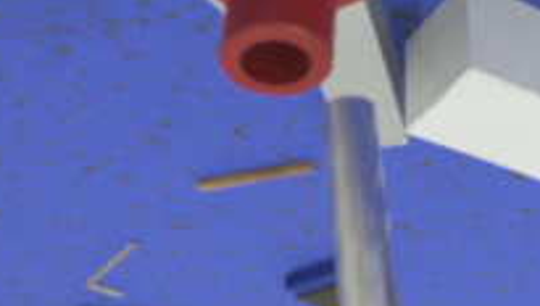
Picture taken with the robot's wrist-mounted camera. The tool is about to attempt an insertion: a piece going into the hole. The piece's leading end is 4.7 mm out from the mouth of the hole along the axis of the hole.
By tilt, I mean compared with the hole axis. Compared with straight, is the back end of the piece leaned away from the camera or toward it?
Away from the camera
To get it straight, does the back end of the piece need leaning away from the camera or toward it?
Toward the camera
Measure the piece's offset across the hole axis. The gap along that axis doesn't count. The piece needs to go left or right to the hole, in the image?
Left
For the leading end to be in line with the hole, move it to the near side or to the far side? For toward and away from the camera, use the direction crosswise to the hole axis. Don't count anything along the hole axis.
Near side
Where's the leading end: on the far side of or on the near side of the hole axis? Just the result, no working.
Far side
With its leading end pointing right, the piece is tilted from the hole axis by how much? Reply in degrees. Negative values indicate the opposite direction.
-8
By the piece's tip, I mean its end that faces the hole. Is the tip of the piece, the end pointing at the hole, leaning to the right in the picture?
No
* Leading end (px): (347, 104)
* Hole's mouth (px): (275, 63)
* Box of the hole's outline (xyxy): [239, 40, 311, 85]
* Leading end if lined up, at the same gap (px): (272, 92)
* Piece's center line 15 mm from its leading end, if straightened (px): (343, 205)
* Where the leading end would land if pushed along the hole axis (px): (349, 76)
